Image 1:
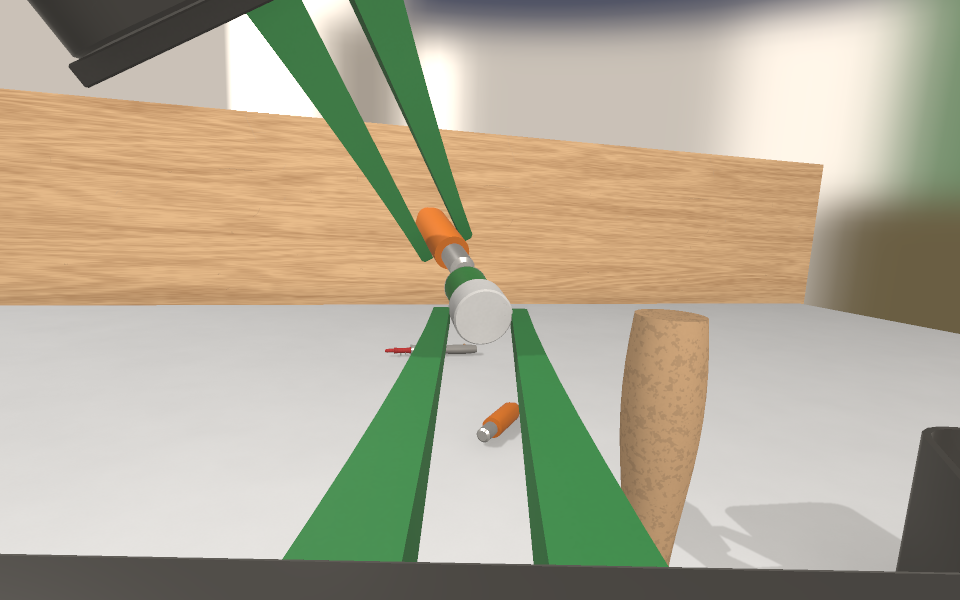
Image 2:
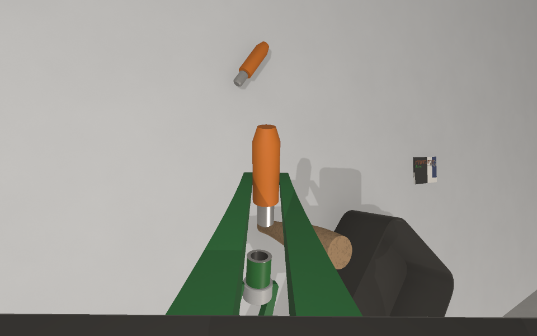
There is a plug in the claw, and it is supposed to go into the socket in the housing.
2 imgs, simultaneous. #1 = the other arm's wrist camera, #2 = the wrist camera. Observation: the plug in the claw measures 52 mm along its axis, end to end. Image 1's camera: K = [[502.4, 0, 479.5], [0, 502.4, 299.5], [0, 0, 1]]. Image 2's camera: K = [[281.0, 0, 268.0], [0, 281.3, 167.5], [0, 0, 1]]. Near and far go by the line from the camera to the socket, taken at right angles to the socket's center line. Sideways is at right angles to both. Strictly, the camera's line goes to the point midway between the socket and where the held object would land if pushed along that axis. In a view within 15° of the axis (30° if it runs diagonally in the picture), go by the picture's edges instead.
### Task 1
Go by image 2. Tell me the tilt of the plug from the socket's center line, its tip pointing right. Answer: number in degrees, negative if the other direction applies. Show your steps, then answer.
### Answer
Tip at (265, 224)
50 mm back along its center line: (266, 130)
If it were straight, that would be at (270, 127)
The difference has a component of 4.3 px left
At about 2.13 px/mm, that's 4.3 / 2.13 = 2.0 mm
Its tail end leans asin(2.0 / 50) = 2° that way, so its tip points right
So: 2
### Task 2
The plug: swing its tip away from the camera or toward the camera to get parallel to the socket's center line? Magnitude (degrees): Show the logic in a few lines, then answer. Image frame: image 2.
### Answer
If it were straight, the plug would be seen about 66° from end-on
It's seen about 57° from end-on
Its tail end leans 66 - 57 = 9° toward the camera, so its tip points away from the camera
So: toward, 9°
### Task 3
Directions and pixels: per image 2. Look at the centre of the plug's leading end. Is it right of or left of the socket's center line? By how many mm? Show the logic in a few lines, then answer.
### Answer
Tip at (265, 224), socket at (259, 255)
Gap along the axis ≈ 17.4 mm
Pushed straight in, it lands at (263, 254)
Its miss has a component of 4.2 px right
Scale that way ≈ 1.88 px/mm
Offset = 4.2 / 1.88 = 2.2 mm
So: right, 2.2 mm
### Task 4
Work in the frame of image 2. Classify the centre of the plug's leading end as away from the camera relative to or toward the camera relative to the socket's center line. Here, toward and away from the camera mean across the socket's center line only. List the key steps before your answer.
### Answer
Image 2: tip at (265, 224), socket at (259, 255)
Image 1: tip at (463, 270), socket at (465, 286)
Let g be the gap along the axis, d the offset away from image 2's camera, and s the offset to the right in image 2
s ≈ 2.2 mm
In image 2 it looks 16.0 mm out along the axis: 0.87 g + 0.5 d = 16.0
In image 1 it looks 5.3 mm out along the axis: 0.4 g - 0.92 d - 0.04 s = 5.3
Solving: g = 17.4 mm, d = 1.7 mm
So: away
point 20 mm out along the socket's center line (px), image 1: (454, 266)
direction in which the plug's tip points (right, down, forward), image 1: [0.33, 0.48, -0.81]
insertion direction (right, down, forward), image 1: [0.22, 0.37, -0.90]
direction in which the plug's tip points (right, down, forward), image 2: [-0.01, 0.93, 0.38]
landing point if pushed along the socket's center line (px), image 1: (474, 288)
